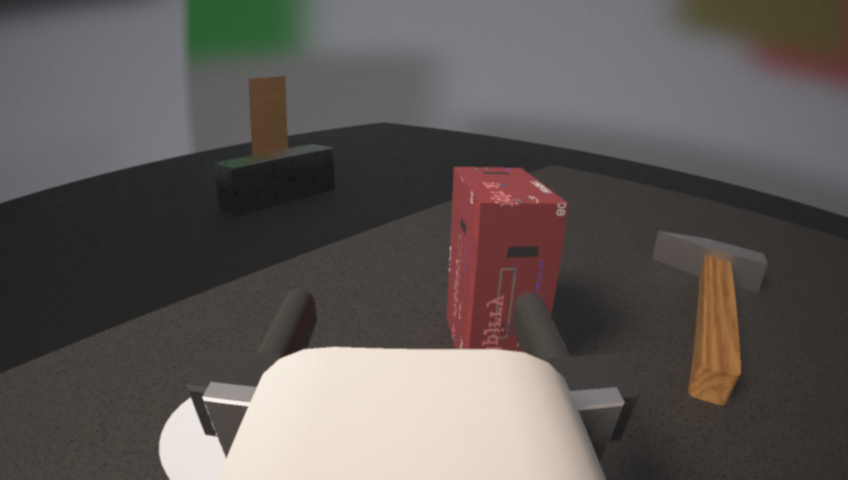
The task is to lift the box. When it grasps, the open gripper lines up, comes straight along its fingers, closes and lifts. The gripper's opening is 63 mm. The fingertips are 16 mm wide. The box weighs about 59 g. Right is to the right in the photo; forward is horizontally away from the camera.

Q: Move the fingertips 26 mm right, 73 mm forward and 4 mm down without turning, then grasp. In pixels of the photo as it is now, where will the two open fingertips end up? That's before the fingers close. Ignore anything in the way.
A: [406, 236] and [536, 238]

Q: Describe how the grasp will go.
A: A finger hits the box on the way in.

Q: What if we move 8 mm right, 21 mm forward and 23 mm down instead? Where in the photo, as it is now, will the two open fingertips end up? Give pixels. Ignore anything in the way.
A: [354, 332] and [515, 333]

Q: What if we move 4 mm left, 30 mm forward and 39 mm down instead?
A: [332, 349] and [480, 351]

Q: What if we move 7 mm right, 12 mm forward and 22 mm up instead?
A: [341, 230] and [534, 233]
